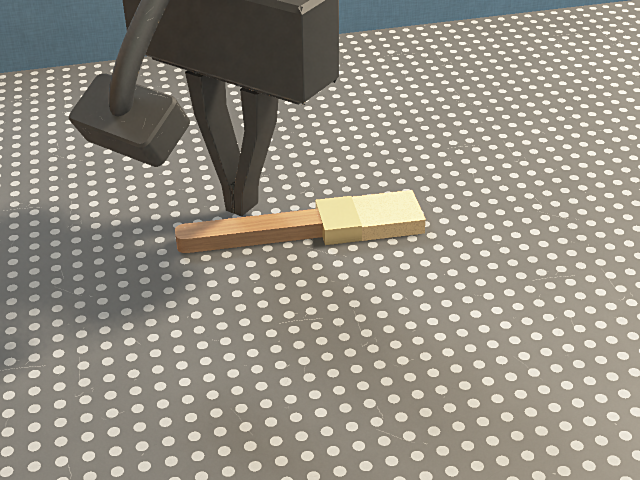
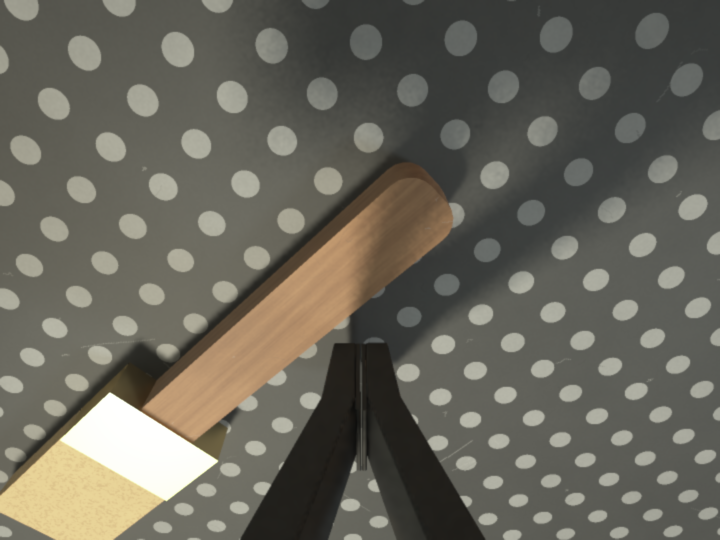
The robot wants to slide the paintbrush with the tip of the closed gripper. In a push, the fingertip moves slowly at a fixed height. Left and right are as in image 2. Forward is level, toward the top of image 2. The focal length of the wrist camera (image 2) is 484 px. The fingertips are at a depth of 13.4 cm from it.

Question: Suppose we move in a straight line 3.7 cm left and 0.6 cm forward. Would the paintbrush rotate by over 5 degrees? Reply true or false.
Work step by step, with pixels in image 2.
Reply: The push goes from (360, 372) to (226, 354).
In image 2, it goes mostly left.
The center of mass is at (177, 408). Projected to the push's height, it's at (174, 415).
The push's line passes above the center of mass.
Pushing left, above the center of mass, turns it counterclockwise.
Answer: true

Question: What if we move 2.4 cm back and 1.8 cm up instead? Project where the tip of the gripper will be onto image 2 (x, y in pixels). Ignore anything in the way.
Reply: (361, 487)

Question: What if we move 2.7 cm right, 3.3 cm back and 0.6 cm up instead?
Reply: (452, 472)

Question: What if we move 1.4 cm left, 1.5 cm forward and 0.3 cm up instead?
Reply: (306, 334)

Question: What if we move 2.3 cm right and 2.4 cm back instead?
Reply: (438, 434)
